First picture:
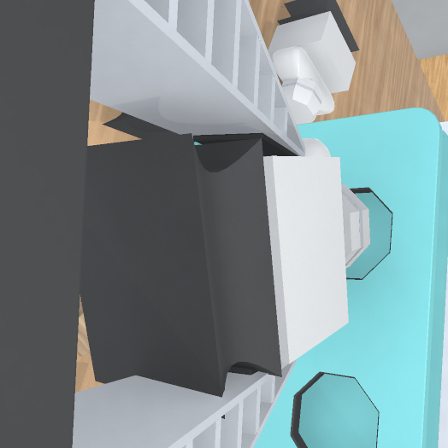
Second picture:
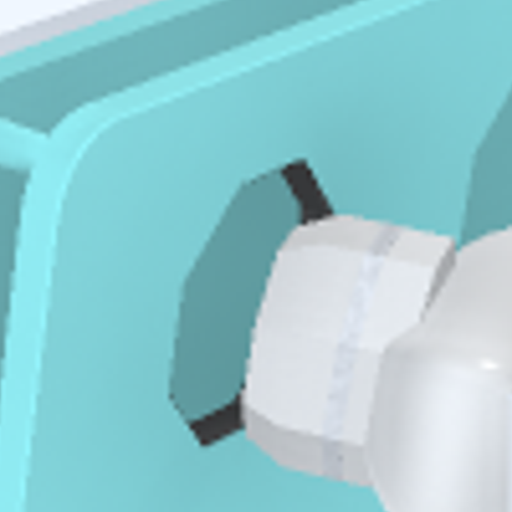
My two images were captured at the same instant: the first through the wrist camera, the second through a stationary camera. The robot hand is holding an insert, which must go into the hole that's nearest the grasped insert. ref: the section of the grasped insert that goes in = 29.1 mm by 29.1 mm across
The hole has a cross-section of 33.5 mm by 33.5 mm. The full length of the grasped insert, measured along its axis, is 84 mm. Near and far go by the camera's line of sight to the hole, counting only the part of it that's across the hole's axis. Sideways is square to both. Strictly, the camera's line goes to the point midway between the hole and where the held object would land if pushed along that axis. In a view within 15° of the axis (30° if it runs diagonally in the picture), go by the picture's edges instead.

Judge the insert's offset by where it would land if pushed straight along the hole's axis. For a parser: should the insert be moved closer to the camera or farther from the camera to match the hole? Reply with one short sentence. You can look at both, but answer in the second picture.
It should be moved farther from the camera.
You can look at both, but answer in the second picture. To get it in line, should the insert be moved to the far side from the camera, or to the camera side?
To the far side from the camera, 1.6 mm.
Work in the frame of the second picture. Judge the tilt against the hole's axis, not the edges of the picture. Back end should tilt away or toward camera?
toward
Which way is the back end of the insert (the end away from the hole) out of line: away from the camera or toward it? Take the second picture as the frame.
Away from the camera
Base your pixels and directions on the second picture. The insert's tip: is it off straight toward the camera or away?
Toward, by 18°.
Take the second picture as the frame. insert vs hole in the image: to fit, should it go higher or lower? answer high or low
high
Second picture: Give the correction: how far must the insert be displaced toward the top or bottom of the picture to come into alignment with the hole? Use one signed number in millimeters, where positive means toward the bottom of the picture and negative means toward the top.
-2.5 mm
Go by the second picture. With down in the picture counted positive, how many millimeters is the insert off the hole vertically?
2.5 mm
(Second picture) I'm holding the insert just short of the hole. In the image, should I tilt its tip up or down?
Up
